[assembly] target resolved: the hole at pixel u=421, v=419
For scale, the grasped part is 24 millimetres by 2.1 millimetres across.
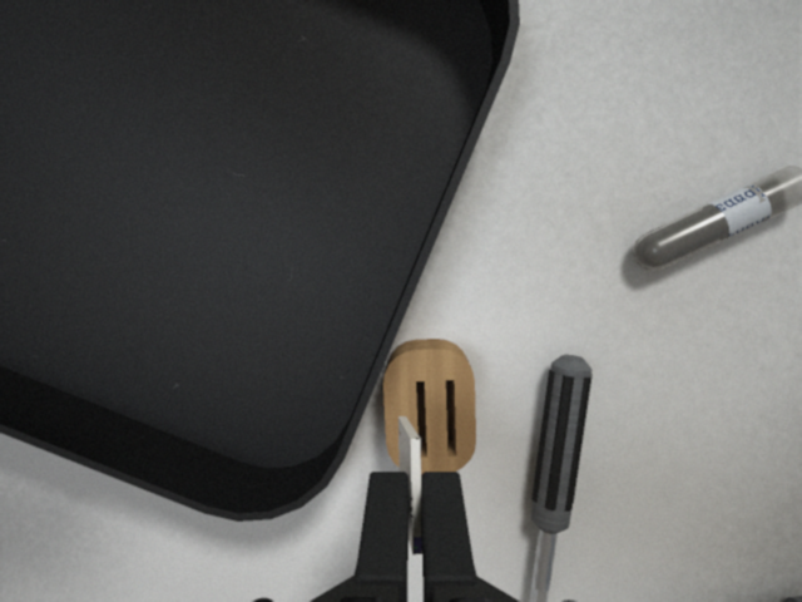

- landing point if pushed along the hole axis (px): [404, 431]

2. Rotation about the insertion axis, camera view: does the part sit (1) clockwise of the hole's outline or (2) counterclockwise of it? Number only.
1

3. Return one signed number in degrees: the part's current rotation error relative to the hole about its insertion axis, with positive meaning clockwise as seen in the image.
2
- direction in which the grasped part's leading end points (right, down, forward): [-0.09, 0.07, 0.99]

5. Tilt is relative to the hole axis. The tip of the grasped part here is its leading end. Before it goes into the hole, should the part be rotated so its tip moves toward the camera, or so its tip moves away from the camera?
It should be rotated so its tip moves toward the camera.

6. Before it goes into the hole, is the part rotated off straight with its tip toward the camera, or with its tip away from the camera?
It's rotated with its tip away from the camera.

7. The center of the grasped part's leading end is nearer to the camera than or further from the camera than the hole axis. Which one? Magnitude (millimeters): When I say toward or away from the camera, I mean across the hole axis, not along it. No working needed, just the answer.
further, 3.9 mm

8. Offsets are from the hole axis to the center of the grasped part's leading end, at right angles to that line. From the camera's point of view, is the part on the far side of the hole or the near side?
The far side
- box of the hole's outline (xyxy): [415, 381, 427, 457]

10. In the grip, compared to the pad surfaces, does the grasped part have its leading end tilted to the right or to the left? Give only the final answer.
left
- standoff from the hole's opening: 21.6 mm
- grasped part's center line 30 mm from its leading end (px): [415, 493]
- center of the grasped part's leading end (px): [402, 460]

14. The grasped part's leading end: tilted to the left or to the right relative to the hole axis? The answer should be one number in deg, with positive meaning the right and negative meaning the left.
-6

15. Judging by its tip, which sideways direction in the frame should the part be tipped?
Right
